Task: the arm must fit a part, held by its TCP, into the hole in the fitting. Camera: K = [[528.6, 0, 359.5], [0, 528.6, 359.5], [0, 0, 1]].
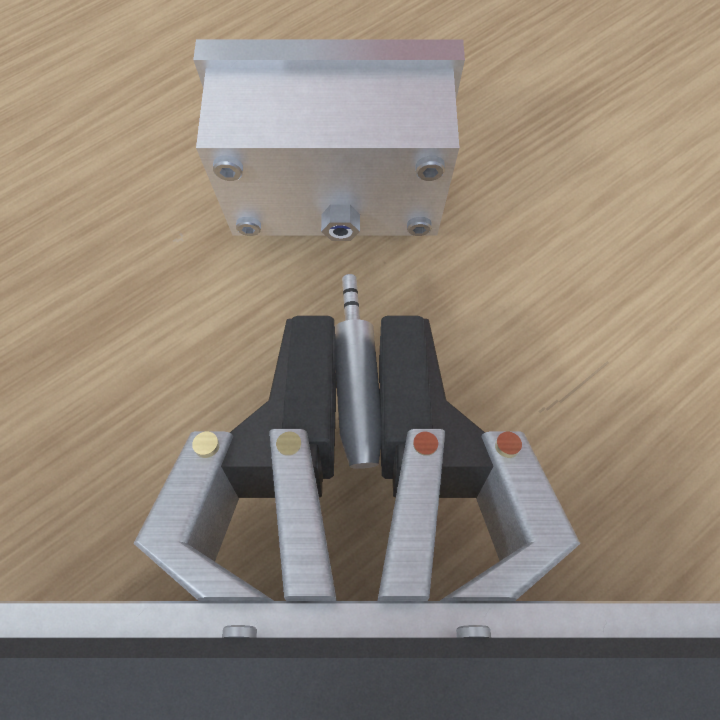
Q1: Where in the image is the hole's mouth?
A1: (340, 231)

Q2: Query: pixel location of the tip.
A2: (349, 276)

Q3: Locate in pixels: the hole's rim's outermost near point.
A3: (340, 227)

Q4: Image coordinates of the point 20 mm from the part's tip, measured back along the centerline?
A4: (355, 352)

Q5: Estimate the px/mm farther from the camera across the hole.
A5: 2.2

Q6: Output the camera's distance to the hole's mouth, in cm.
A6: 13.7 cm

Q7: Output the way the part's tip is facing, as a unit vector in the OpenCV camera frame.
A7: [-0.08, -0.92, 0.37]

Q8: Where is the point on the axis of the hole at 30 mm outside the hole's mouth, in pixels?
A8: (339, 343)

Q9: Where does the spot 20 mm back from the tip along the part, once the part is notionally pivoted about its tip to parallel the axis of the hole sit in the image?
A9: (348, 354)

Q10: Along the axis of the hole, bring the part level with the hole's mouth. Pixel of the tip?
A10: (349, 230)

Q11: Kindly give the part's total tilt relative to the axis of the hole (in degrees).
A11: 5

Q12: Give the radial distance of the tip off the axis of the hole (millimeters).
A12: 2.3
